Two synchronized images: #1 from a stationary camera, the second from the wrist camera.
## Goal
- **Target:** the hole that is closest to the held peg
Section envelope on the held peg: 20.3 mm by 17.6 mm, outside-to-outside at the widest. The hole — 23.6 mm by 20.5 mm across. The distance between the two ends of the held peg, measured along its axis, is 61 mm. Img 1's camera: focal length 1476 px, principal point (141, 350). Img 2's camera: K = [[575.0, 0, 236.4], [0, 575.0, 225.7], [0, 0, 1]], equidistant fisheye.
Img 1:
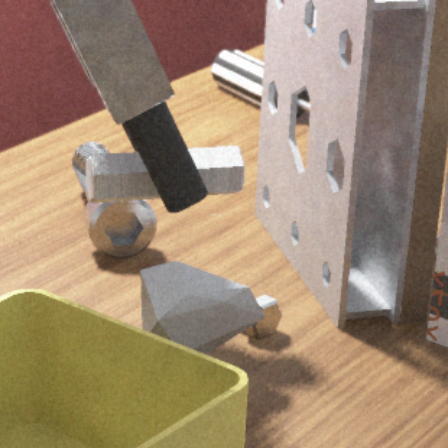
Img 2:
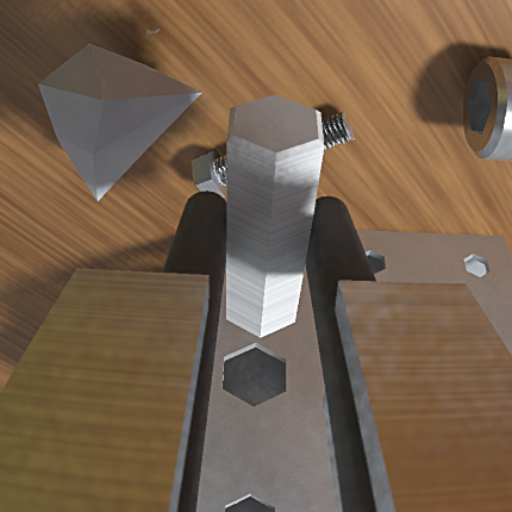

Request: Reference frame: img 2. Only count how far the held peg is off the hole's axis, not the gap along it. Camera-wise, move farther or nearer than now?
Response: Farther
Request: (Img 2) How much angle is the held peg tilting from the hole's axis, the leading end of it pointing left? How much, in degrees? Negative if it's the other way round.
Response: 0
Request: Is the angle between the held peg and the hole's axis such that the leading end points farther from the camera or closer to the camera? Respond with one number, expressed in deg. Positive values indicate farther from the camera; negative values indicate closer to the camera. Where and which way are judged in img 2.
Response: 0
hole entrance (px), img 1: (335, 166)
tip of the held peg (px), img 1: (238, 169)
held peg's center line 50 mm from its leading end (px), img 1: (115, 177)
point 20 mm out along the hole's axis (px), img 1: (288, 169)
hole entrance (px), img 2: (254, 373)
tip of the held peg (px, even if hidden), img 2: (260, 306)
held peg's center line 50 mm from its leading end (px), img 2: (272, 163)
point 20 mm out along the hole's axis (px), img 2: (257, 342)
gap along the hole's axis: 40.5 mm
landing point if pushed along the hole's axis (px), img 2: (254, 377)
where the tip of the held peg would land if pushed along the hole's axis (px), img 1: (335, 163)
